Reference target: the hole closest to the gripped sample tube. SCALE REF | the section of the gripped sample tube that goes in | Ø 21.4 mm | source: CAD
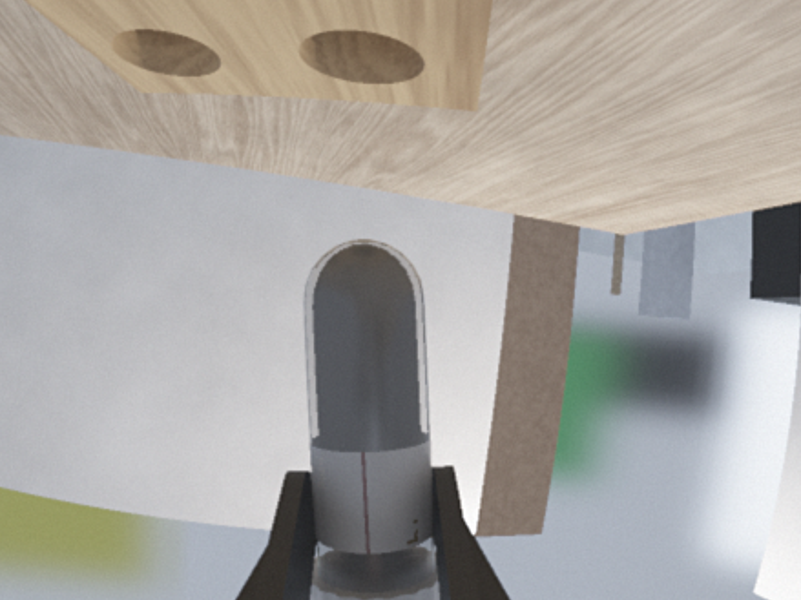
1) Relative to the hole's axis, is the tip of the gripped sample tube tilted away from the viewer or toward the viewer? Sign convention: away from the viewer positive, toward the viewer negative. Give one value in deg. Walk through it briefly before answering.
If it were straight, the gripped sample tube would be seen about 83° from end-on
It's seen about 82° from end-on
Its tail end leans 83 - 82 = 1° toward the viewer, so its tip points away from the viewer
So: +1
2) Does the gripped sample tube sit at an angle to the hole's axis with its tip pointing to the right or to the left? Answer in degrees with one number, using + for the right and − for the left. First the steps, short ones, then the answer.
Tip at (361, 240)
50 mm back along its center line: (373, 515)
If it were straight, that would be at (328, 513)
The difference has a component of 44.9 px to the right
At about 5.54 px/mm, that's 44.9 / 5.54 = 8.1 mm
Its tail end leans asin(8.1 / 50) = 9° that way, so its tip points to the left
So: -9
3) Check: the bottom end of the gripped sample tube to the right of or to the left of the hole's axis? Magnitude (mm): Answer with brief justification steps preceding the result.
Tip at (361, 240), hole at (361, 59)
Gap along the axis ≈ 34.7 mm
Pushed straight in, it lands at (384, 61)
Its miss has a component of 23.2 px to the right
Scale that way ≈ 5.23 px/mm
Offset = 23.2 / 5.23 = 4.4 mm
So: 4.4 mm right
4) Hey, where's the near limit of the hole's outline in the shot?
(364, 31)
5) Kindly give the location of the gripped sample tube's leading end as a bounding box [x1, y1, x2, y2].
[349, 239, 373, 242]
